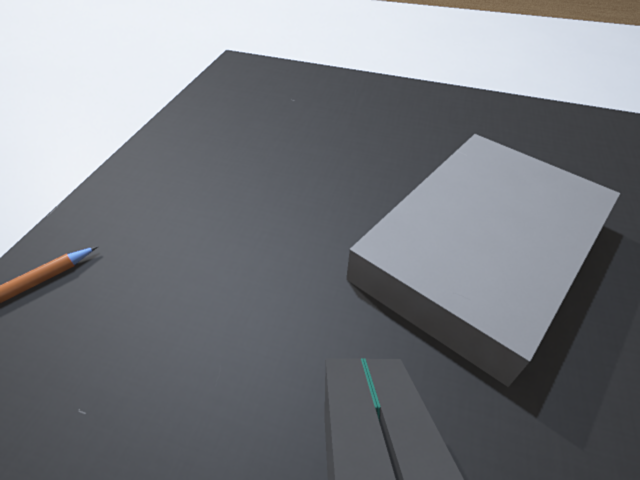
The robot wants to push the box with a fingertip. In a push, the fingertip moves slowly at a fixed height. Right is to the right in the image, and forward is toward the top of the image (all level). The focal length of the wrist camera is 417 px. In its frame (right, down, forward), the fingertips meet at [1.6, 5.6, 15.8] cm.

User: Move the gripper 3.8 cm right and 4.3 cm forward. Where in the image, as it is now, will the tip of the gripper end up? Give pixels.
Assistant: [438, 295]

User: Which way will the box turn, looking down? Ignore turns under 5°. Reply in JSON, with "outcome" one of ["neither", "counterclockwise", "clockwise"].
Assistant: {"outcome": "neither"}
